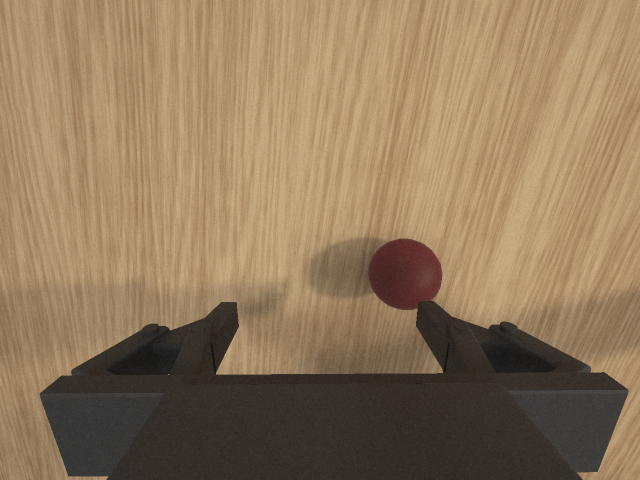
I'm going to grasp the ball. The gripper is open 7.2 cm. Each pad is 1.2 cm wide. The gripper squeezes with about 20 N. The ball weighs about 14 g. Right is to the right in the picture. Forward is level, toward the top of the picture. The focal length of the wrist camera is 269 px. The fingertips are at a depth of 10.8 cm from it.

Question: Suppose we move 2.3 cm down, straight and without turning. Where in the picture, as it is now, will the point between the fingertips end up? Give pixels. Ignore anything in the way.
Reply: (326, 288)

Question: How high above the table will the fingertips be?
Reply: 2.6 cm

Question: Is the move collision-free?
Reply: No.

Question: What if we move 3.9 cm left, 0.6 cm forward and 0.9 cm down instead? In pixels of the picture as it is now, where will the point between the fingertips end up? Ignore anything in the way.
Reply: (235, 292)

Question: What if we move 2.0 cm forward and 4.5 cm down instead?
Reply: (325, 236)

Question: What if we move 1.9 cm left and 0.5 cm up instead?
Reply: (278, 321)

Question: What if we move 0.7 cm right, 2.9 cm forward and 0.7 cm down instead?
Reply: (344, 239)

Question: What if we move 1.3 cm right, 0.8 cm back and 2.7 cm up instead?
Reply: (371, 384)

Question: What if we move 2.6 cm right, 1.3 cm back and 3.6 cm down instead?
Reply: (373, 299)

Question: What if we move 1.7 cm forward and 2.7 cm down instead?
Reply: (325, 253)
